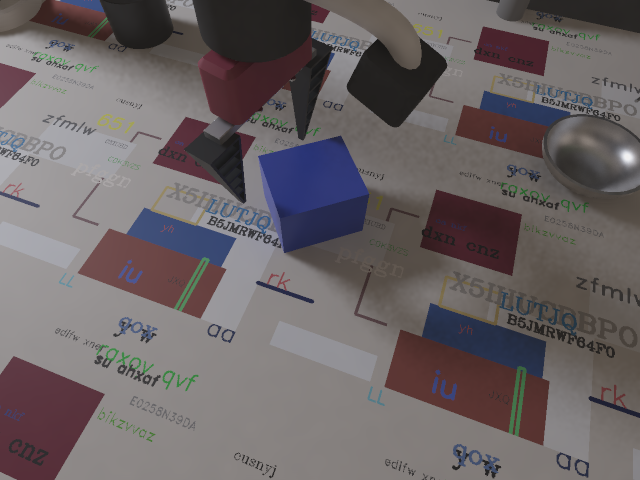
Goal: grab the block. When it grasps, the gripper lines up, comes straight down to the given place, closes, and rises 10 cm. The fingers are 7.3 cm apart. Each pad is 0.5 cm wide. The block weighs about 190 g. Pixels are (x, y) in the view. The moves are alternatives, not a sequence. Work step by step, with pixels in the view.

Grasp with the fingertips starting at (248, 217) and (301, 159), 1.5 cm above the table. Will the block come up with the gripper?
Way in: clear.
The fingers overlap it by 3.7 cm from their tips.
They meet a corner or a slope.
That's too steep for friction to hold.
Answer: No.

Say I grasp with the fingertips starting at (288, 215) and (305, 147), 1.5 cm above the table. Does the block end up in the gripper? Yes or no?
Way in: a finger hits the block at (288, 192).
Answer: No

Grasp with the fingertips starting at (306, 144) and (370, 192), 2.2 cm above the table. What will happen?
Way in: clear.
The fingers overlap it by 3.0 cm from their tips.
They meet a corner or a slope.
That's too steep for friction to hold.
Answer: It slips out of the fingers as they lift.

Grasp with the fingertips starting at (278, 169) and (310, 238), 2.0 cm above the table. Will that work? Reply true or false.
Way in: clear.
The fingers overlap it by 3.1 cm from their tips.
Width at the pads: 5.9 cm
Once gripped, the pads press on it head-on.
Weight: about 190 g
Center of mass: (312, 194), 1.5 cm horizontally from the middle of where it's gripped
The pads can hold that.
Answer: true

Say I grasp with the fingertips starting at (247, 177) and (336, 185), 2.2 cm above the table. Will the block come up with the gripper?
Way in: a finger hits the block at (342, 160).
Answer: No
